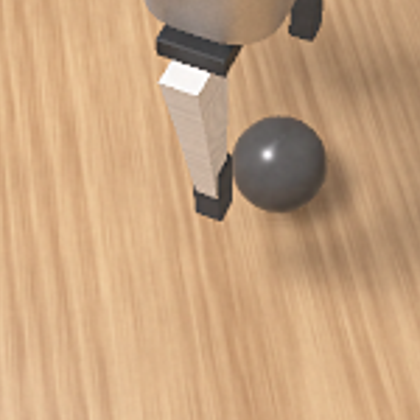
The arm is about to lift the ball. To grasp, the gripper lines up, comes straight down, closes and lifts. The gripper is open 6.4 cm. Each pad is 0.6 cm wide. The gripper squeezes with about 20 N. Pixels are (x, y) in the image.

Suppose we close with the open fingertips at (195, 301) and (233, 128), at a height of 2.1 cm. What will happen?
A finger catches its edge, and pushes it aside.
